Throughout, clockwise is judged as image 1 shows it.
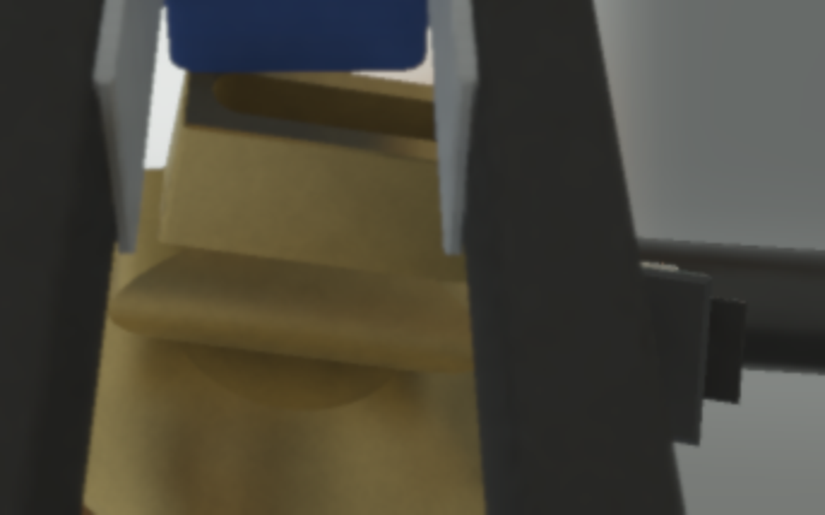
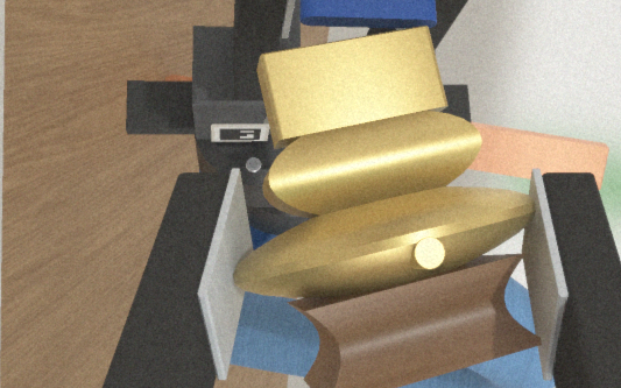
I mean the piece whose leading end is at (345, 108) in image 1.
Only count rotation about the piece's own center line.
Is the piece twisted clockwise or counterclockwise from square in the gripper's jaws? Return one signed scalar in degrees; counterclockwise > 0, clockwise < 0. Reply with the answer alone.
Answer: 14.0
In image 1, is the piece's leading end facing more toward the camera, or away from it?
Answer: Toward
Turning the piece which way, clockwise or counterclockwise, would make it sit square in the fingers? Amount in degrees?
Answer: Clockwise, 14.0 degrees
